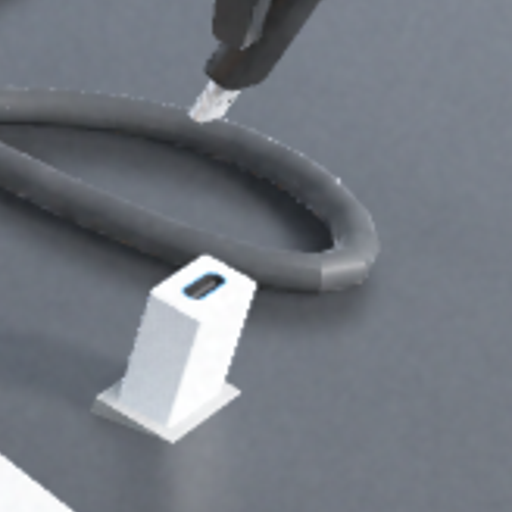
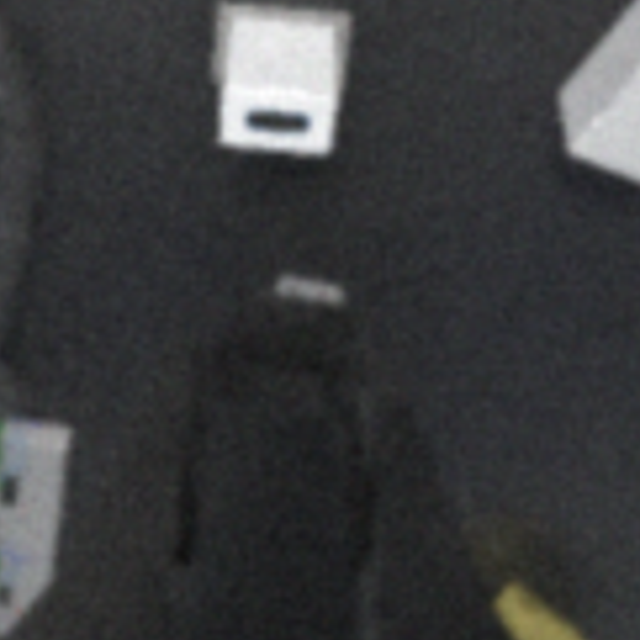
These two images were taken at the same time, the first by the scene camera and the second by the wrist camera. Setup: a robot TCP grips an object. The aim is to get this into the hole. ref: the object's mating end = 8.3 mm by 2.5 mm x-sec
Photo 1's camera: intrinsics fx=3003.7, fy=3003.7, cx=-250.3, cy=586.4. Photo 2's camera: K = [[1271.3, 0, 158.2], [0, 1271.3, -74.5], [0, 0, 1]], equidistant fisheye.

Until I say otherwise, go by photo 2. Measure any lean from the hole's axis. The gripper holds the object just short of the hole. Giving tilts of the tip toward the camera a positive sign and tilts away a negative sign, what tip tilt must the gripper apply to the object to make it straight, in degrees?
+14°

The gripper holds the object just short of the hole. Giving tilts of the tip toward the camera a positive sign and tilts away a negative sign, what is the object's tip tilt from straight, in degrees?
-14°

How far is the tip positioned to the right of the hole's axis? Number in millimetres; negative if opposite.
5.1

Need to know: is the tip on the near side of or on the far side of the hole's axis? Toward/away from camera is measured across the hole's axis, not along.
Far side

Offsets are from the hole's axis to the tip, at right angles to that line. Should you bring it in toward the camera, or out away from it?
In toward the camera

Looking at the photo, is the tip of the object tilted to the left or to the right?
To the right.

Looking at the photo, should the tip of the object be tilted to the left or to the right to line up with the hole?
To the left.

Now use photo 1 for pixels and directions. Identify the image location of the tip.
[204, 115]

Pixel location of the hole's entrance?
[204, 286]

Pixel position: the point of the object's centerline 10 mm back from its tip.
[244, 58]

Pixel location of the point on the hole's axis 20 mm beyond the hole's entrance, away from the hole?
[241, 170]

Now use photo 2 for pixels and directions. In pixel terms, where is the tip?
[311, 290]

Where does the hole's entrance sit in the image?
[277, 121]

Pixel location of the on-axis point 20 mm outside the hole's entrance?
[273, 209]

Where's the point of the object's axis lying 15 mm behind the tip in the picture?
[284, 348]

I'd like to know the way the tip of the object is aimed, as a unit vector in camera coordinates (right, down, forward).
[0.30, -0.17, 0.94]

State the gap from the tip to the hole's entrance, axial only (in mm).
28.4 mm

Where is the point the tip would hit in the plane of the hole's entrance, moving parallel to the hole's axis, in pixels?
[313, 157]

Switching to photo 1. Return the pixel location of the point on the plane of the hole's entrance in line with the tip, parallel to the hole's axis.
[153, 282]

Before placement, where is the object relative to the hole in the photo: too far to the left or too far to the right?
It's too far to the left.

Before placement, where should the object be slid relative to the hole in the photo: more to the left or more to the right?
It should be slid more to the right.
